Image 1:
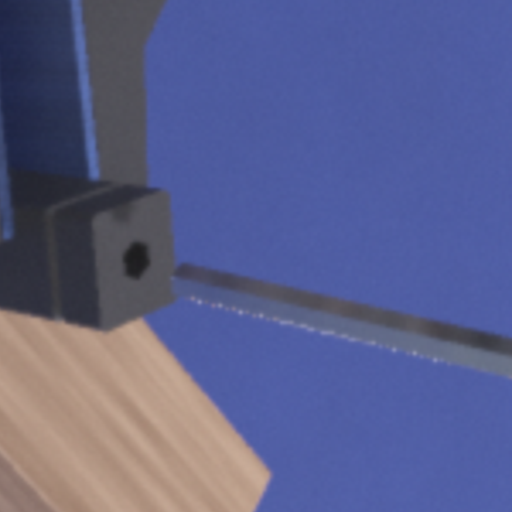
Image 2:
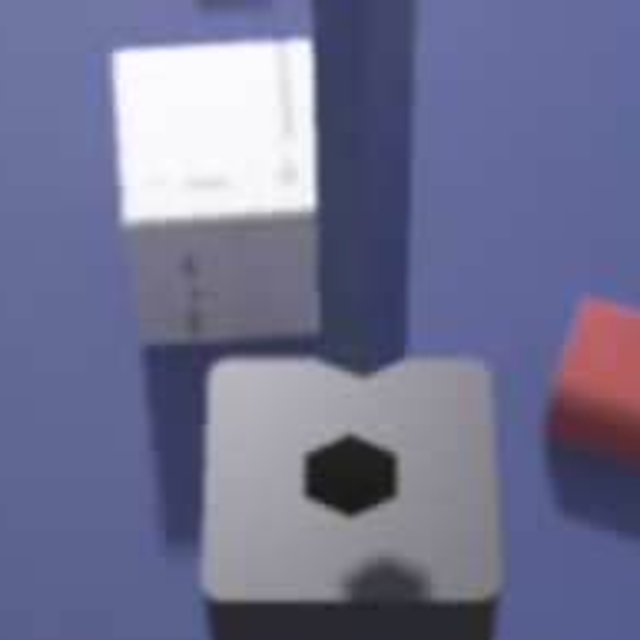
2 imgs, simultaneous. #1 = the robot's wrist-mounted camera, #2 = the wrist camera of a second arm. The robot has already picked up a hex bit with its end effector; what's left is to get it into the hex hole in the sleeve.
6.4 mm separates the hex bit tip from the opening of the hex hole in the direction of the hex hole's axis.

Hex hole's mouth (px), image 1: (136, 259)
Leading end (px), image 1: (180, 279)
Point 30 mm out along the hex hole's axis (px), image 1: (371, 301)
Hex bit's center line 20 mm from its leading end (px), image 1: (339, 317)
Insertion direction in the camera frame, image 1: [-0.78, -0.02, 0.63]
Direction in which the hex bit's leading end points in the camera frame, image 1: [-0.78, -0.06, 0.62]
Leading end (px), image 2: (361, 346)
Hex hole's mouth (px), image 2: (350, 475)
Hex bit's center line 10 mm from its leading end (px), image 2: (361, 135)
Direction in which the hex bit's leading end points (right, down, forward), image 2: [0.00, 0.52, 0.85]
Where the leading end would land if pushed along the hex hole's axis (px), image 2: (361, 454)
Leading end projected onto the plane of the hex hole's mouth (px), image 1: (134, 271)
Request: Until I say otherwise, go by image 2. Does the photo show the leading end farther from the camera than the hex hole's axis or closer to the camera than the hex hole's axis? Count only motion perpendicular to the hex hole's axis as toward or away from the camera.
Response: Farther
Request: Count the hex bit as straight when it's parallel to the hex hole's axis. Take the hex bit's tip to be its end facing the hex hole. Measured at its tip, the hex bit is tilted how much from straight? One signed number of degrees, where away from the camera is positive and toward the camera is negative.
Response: -3°
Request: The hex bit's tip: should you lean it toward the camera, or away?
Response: away
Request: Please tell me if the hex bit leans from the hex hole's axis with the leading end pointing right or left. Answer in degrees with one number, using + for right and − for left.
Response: 0
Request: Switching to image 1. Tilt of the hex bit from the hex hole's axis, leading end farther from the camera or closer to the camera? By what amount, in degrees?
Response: 1° closer
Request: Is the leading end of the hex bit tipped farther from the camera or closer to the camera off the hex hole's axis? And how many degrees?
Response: 1° closer
